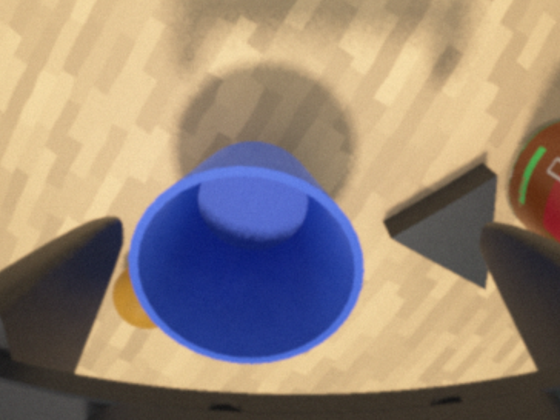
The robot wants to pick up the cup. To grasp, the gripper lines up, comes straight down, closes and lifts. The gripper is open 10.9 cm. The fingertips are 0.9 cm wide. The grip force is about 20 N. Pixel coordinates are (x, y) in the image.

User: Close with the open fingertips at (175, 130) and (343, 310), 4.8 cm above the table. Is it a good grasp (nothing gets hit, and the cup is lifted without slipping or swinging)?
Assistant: Yes
